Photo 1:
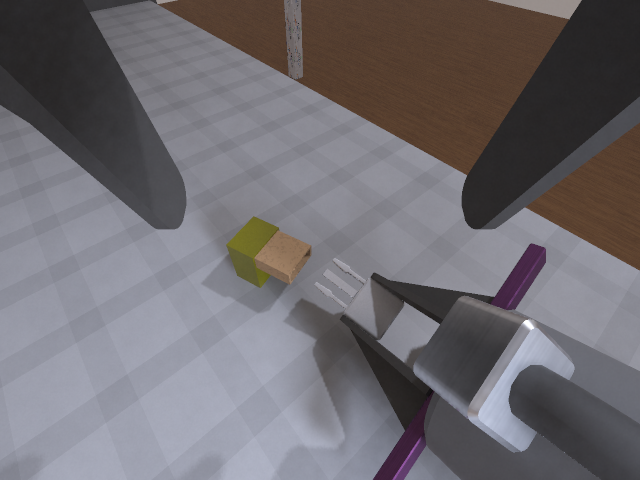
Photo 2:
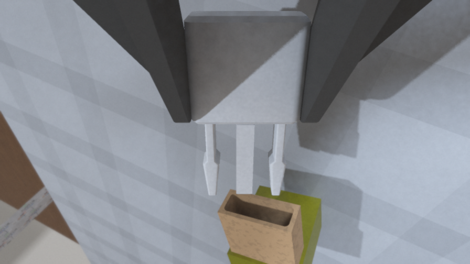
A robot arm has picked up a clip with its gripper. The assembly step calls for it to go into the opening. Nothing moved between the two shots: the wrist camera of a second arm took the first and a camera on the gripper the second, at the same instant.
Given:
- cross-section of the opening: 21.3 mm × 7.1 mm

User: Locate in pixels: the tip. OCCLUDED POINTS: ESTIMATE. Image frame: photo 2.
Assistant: (243, 187)

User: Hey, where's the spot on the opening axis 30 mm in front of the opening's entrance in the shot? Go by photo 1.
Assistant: (347, 287)

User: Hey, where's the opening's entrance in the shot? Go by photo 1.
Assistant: (300, 264)

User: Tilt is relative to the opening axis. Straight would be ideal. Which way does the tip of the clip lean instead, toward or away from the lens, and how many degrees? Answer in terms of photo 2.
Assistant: Toward the lens, 8°

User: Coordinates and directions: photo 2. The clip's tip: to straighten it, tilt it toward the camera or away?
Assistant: Away, by 8°.

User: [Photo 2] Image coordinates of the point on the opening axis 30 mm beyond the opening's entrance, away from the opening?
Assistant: (241, 134)

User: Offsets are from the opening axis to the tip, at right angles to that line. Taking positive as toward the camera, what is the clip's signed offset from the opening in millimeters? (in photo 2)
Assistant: +4 mm

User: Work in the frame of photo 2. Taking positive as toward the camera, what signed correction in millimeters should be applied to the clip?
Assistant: -4 mm

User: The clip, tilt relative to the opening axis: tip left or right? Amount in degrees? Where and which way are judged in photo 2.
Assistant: Left, 12°

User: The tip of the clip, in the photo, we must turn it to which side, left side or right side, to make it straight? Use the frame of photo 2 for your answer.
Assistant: right

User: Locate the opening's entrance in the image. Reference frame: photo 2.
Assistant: (258, 208)

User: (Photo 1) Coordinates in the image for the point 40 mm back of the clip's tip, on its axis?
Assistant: (385, 317)

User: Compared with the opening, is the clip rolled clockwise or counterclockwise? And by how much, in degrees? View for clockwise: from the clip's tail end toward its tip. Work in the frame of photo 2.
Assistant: Counterclockwise, 25°

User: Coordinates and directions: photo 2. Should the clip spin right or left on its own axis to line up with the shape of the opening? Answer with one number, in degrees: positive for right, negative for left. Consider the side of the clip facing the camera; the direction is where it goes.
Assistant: -25

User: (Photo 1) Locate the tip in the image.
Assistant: (324, 271)

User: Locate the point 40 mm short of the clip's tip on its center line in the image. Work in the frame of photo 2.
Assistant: (246, 32)

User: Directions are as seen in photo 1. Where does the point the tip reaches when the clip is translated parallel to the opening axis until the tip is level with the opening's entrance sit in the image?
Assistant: (300, 260)

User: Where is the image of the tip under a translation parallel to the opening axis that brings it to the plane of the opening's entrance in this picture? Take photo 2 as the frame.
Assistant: (252, 221)

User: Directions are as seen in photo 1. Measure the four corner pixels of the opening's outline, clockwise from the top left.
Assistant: (310, 248), (310, 255), (291, 281), (290, 275)

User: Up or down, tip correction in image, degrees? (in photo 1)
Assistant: Down 11°

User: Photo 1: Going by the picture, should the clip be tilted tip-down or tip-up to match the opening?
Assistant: tip-down

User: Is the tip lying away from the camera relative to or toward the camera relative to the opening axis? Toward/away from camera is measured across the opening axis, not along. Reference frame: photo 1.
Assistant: Toward

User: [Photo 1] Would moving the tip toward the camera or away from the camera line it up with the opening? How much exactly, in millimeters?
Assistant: Away, 4 mm
